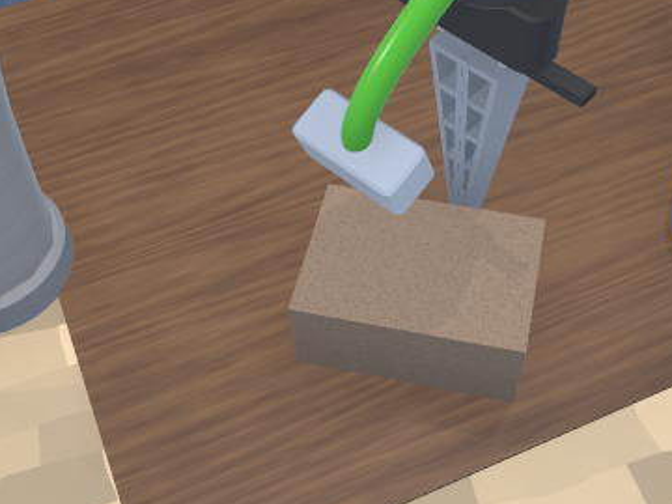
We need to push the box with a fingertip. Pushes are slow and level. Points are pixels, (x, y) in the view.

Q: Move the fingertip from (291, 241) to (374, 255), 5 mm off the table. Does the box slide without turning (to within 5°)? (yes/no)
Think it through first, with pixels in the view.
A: In the view, it goes mostly right.
The center of mass is at (419, 291). Projected to the push's height, it's at (418, 312).
The push's line passes above the center of mass.
Pushing right, above the center of mass, turns it clockwise.
Answer: no
